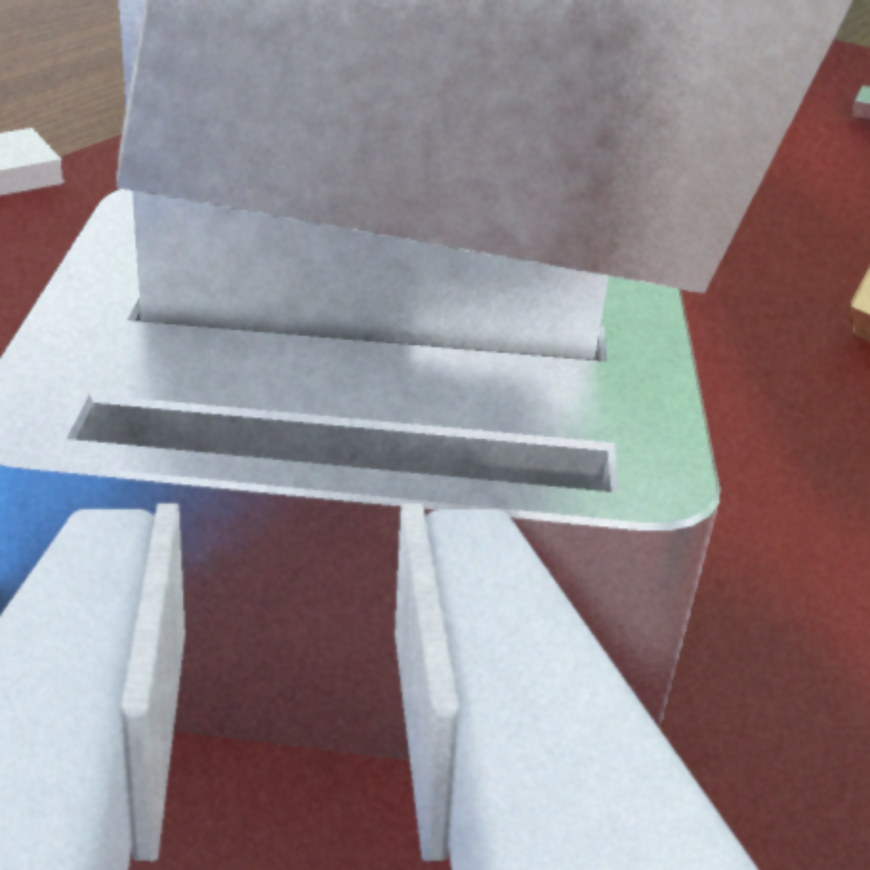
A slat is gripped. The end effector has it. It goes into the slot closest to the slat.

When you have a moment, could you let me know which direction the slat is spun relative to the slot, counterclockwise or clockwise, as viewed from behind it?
Counterclockwise
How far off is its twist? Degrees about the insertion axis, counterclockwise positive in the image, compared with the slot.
+13
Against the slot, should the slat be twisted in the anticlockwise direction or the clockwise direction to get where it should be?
clockwise
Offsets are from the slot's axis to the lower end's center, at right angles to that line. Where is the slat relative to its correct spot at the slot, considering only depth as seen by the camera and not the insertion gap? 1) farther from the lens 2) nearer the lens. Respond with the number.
2
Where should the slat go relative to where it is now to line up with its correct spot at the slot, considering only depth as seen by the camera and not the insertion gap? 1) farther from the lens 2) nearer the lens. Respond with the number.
1
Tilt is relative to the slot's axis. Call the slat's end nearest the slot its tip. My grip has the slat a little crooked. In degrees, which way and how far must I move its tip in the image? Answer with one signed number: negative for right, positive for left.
-13°
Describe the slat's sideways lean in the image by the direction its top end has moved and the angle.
Right, 13°
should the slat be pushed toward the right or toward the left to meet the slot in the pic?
toward the left
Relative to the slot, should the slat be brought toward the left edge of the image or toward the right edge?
It should be brought toward the left edge.
